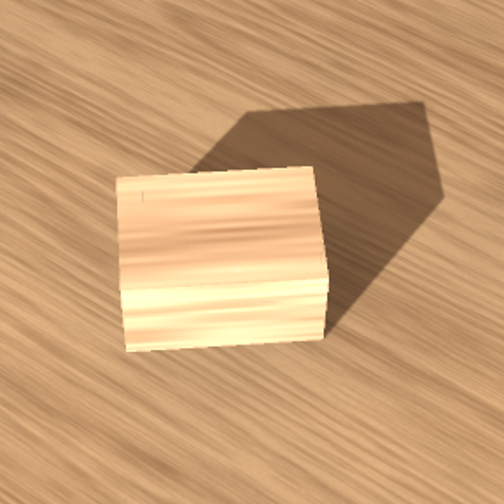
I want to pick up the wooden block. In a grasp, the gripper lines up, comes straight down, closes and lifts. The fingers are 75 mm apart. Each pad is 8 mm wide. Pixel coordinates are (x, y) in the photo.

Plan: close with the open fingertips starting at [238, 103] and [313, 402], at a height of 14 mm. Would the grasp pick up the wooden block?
Yes
